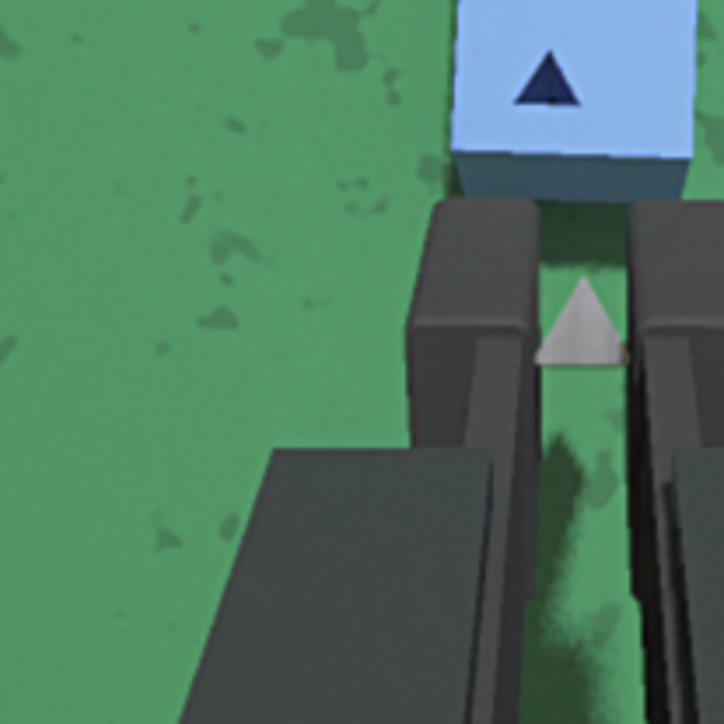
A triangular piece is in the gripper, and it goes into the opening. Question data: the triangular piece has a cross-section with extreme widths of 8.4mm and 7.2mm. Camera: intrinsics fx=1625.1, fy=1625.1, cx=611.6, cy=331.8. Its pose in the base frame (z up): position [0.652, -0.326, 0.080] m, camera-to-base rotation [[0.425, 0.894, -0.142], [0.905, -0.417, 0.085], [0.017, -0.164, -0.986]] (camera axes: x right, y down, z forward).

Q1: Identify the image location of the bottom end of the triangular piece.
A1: (583, 350)
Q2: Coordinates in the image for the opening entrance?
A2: (548, 86)
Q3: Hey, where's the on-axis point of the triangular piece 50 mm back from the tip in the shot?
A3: (583, 340)
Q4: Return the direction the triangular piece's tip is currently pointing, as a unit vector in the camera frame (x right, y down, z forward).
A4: [-0.02, 0.03, 1.00]
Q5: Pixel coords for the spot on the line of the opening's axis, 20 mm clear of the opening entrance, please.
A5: (544, 34)
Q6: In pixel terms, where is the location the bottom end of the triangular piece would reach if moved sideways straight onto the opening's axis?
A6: (547, 81)
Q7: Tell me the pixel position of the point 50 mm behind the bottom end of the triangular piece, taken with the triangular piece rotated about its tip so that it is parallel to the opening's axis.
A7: (582, 271)
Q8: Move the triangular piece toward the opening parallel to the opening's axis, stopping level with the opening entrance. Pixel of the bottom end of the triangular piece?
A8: (583, 353)
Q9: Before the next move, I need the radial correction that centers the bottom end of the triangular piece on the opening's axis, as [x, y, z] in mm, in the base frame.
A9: [-34.4, 10.9, 0.0]
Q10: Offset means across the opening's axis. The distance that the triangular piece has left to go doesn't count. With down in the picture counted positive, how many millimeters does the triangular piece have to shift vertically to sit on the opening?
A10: -35.8 mm
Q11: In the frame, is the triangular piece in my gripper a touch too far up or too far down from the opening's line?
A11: down
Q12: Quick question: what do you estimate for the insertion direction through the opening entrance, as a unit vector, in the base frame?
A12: [0.00, 0.00, -1.00]
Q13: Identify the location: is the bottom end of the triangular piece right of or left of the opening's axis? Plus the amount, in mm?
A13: right, 4.8 mm
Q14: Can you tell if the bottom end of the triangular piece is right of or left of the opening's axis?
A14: right
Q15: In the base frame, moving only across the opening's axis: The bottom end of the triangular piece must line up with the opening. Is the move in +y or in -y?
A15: +y
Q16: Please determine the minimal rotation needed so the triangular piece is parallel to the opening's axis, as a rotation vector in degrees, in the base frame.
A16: [-3, -7, 0]
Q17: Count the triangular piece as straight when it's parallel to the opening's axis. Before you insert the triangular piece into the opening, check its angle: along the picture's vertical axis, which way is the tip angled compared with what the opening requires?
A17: Up
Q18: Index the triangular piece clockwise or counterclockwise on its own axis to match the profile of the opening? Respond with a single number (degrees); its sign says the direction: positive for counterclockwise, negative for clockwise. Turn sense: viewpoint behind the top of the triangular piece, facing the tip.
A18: -2
